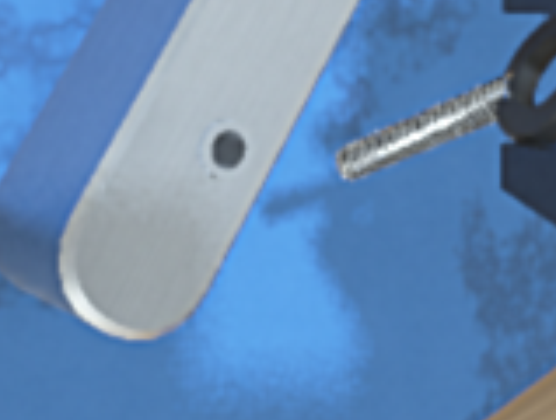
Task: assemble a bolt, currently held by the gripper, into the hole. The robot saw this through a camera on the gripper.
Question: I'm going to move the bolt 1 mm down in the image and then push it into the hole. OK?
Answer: No. Swing the bolt's tail end 20° down in the image and 5° farther from the camera, pivoting on its leading end. Then make that move, and guide it straight in.

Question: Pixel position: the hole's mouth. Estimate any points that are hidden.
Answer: [228, 149]

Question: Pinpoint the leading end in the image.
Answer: [348, 163]

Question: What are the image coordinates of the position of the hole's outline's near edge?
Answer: [211, 146]

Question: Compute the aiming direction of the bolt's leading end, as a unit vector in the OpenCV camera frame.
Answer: [-0.56, 0.31, 0.77]

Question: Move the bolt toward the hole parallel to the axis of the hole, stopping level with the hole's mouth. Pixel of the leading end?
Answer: [231, 139]
